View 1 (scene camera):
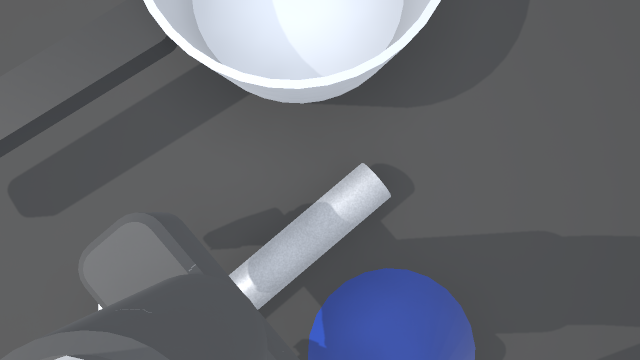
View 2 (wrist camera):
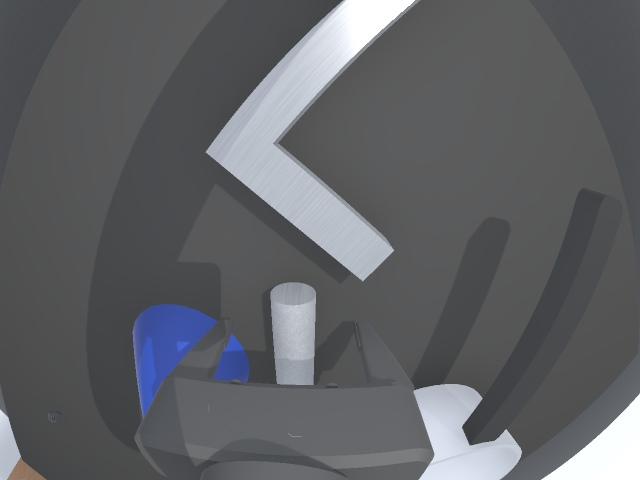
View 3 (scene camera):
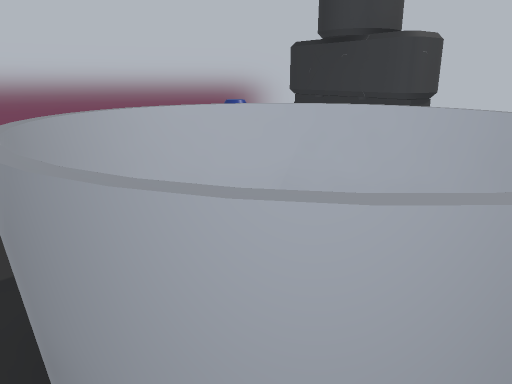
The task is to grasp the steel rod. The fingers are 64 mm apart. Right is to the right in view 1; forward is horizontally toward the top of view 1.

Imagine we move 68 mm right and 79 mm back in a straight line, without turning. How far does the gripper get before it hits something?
About 21 mm
